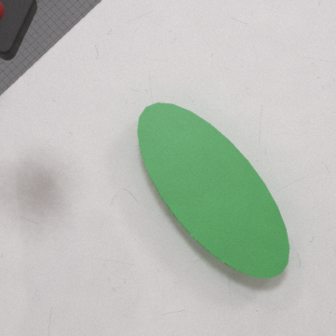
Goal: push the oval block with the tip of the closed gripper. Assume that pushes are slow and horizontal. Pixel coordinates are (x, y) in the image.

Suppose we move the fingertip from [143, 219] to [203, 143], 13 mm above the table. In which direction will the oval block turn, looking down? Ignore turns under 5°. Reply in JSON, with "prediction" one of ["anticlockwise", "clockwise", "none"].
{"prediction": "clockwise"}

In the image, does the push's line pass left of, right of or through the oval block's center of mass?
Left of it

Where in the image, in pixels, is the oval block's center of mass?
[211, 191]

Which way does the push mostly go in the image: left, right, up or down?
up
